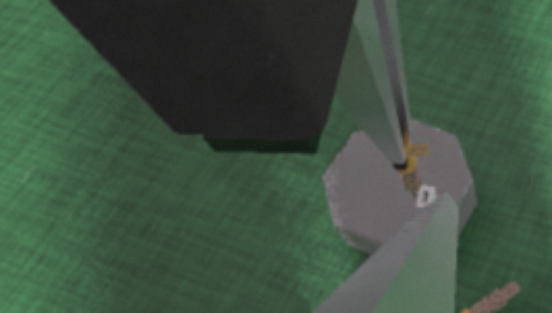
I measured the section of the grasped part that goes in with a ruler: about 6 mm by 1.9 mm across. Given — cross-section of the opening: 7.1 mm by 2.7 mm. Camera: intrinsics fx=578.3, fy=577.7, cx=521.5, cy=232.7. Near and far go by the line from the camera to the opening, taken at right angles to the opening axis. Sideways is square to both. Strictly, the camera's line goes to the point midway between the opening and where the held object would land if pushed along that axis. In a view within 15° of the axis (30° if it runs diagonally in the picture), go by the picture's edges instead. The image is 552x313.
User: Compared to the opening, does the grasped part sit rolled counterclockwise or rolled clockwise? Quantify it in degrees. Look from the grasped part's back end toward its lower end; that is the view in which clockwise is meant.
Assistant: Can't tell exactly from this view: somewhere between 9.0° clockwise and 35.0° counterclockwise. I'd look again from closer, or from another side.

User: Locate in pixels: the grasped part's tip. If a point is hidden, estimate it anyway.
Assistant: (417, 194)

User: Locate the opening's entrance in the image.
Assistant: (425, 196)

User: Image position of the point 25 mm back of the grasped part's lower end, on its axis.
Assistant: (406, 164)

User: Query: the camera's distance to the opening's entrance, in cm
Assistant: 27.3 cm

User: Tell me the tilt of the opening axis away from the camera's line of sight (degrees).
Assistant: 31.3°

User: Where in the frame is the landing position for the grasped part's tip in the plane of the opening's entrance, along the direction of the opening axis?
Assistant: (417, 196)
